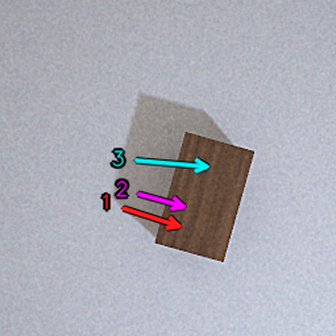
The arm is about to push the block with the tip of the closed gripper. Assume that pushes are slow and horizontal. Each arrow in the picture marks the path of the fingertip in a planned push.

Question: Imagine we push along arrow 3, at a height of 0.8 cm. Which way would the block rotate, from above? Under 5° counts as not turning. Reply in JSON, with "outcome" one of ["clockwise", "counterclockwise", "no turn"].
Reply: {"outcome": "clockwise"}
